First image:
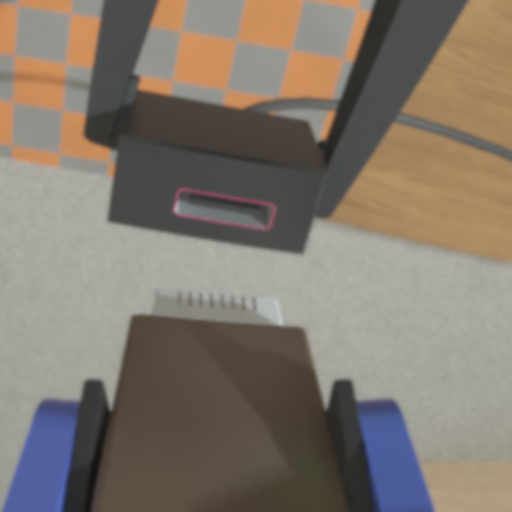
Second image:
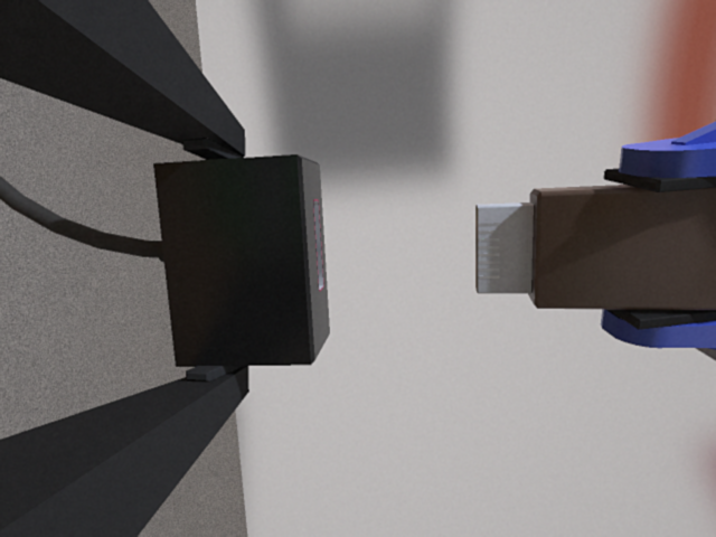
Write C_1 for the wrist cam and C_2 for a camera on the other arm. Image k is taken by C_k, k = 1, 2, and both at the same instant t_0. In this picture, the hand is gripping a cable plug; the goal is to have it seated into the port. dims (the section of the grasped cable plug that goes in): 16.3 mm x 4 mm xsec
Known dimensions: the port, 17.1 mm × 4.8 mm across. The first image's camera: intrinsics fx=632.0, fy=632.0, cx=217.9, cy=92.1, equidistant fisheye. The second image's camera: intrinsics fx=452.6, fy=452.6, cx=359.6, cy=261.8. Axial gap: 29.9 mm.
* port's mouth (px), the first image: (224,209)
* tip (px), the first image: (215,305)
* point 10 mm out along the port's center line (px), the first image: (225,238)
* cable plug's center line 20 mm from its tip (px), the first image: (217,399)
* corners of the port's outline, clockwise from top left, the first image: (179,189), (274,205), (268,228), (174,213)
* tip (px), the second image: (476,249)
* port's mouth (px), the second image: (318,245)
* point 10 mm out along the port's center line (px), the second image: (369,243)
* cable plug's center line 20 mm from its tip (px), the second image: (592,246)
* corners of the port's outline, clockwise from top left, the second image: (313,200), (318,200), (323,285), (319,290)
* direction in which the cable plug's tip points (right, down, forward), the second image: [-0.98, 0.01, 0.20]
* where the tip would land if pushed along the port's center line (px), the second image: (318,255)
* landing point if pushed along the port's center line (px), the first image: (215,203)

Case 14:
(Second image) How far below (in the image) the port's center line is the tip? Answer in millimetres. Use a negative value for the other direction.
1.9

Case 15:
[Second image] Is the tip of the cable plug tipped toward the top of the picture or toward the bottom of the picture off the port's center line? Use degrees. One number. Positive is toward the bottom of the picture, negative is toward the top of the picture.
-1

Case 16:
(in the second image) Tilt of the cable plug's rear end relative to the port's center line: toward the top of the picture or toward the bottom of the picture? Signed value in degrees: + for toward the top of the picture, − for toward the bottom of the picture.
-1

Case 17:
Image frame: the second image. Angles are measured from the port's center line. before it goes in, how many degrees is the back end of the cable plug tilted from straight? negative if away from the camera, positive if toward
+5°

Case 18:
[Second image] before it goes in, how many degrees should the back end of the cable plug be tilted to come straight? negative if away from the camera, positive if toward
-5°

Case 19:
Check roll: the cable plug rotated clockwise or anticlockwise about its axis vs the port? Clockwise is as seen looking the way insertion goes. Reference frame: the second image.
anticlockwise

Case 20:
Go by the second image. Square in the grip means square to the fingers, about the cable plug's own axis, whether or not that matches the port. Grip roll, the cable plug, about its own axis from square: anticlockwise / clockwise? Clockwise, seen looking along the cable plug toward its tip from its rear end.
clockwise

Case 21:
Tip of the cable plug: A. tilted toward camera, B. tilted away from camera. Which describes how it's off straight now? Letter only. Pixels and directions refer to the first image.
B
